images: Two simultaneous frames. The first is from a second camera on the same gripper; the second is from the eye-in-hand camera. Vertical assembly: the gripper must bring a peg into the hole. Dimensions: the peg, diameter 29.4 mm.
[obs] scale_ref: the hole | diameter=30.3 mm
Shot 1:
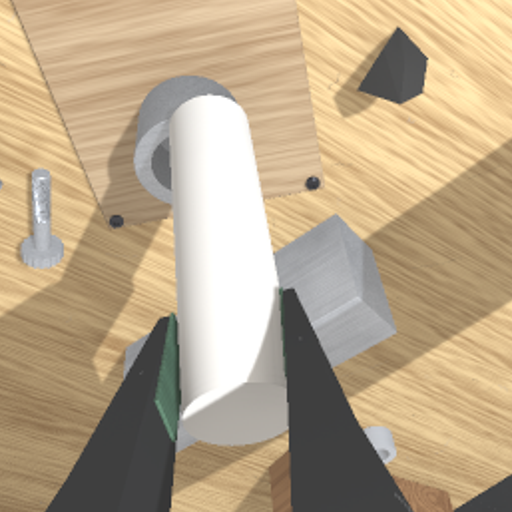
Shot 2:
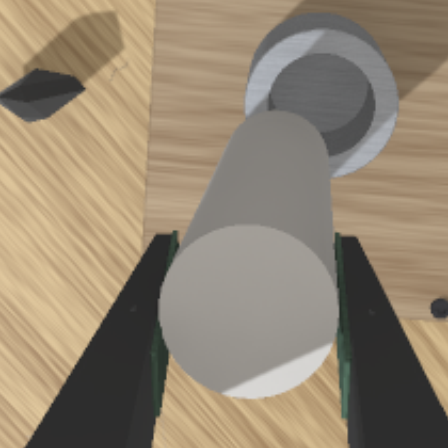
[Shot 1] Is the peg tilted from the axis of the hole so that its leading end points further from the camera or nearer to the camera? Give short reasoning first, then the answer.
Leading end at (209, 128)
50 mm back along its center line: (220, 223)
If it were straight, that would be at (212, 214)
The difference has a component of 9.6 px further from the camera
At about 2.44 px/mm, that's 9.6 / 2.44 = 3.9 mm
Its back end leans asin(3.9 / 50) = 4° that way, so its leading end points nearer to the camera
Final answer: nearer
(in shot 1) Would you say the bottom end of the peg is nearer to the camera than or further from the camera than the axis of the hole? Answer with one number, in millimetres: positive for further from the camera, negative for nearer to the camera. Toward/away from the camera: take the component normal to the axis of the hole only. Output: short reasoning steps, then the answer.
Shot 1: leading end at (209, 128), hole at (190, 164)
Shot 2: leading end at (276, 161), hole at (321, 105)
Let g be the gap along the axis, d the offset away from shot 1's camera, and s the offset to the right in shot 1
s ≈ 7.3 mm
In shot 1 it looks -13.5 mm out along the axis: 0.58 g + 0.82 d - 0.02 s = -13.5
In shot 2 it looks 14.1 mm out along the axis: 0.24 g - 0.88 d - 0.41 s = 14.1
Solving: g = 3.2 mm, d = -18.6 mm
Final answer: -18.6
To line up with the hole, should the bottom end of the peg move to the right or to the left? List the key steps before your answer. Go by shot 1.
Leading end at (209, 128), hole at (190, 164)
Gap along the axis ≈ 3.1 mm
Pushed straight in, it lands at (208, 123)
Its miss has a component of 19.2 px to the right
Scale that way ≈ 2.62 px/mm
Offset = 19.2 / 2.62 = 7.3 mm
Final answer: left
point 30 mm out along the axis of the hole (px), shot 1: (189, 213)
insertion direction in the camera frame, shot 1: [-0.07, -0.61, 0.79]
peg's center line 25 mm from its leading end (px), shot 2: (272, 182)
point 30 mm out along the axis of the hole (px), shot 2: (325, 134)
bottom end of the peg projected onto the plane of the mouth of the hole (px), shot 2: (276, 158)
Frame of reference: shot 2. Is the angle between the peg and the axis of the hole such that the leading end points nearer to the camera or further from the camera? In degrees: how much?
5° further
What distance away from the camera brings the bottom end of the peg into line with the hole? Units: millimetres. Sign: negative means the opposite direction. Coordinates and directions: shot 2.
-15.1
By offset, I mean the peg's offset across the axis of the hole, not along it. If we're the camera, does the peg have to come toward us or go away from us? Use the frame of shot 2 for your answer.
toward us
